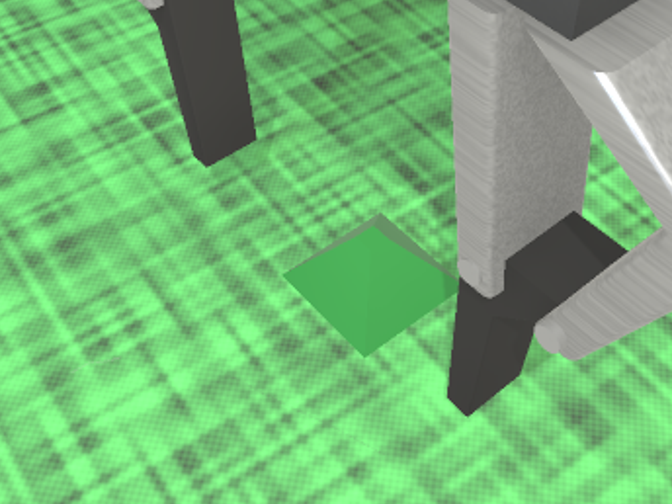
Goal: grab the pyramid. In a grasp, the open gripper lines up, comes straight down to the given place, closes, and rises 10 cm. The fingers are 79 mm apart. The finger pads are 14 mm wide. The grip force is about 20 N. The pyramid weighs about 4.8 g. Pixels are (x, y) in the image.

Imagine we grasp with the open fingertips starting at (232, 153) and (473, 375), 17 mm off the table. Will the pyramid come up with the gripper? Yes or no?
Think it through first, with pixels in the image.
Way in: clear.
Between the pads: nothing. They close 2 mm short of it.
Answer: No
